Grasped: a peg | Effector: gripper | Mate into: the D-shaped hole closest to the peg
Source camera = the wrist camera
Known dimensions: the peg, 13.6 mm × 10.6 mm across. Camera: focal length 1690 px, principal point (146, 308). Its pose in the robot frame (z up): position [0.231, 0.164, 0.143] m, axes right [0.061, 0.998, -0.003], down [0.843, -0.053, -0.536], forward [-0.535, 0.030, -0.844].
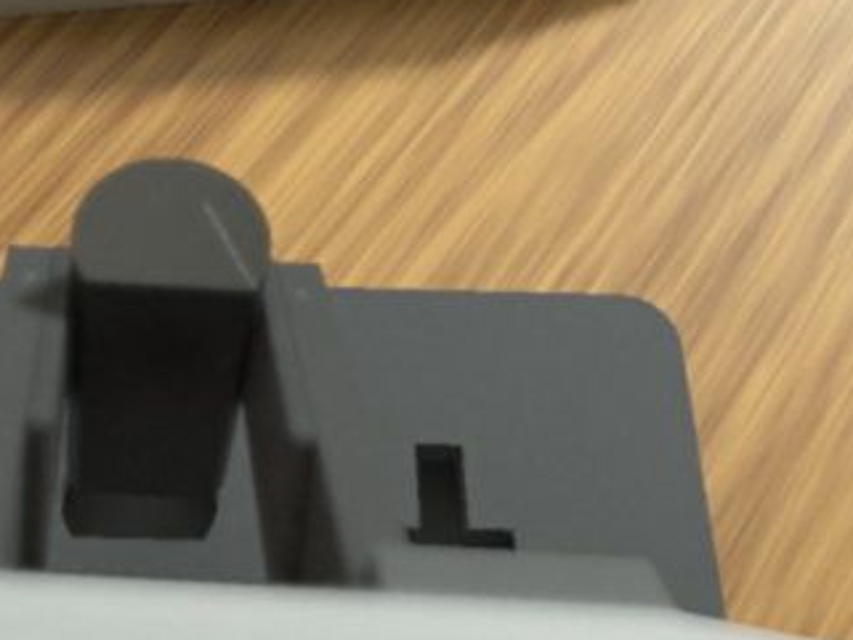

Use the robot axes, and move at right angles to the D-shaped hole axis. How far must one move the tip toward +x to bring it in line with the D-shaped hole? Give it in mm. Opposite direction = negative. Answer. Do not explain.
-0.4
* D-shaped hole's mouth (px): (139, 496)
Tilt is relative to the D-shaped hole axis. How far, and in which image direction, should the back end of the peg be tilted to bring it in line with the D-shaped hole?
3° to the left
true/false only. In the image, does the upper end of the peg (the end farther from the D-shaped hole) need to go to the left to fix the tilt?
true
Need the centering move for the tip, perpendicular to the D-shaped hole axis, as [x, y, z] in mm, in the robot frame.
[-0.4, -0.7, 0.0]
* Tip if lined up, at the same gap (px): (138, 450)
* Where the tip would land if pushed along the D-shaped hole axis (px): (147, 501)
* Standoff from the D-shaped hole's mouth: 8.8 mm
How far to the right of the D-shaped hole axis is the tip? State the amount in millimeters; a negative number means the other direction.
0.7
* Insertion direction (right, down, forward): [0.00, 0.54, 0.84]
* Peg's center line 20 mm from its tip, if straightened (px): (146, 327)
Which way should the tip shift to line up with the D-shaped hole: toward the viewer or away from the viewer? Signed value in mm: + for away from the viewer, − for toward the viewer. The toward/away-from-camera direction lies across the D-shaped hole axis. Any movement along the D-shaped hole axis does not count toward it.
0.4
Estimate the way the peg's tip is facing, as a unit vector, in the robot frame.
[0.00, -0.06, -1.00]
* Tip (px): (147, 454)
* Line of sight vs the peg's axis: 28°
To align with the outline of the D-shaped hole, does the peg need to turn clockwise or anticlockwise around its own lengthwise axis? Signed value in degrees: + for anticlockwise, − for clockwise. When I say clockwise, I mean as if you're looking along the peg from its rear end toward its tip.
0
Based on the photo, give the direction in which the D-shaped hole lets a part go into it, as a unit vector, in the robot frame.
[0.00, 0.00, -1.00]
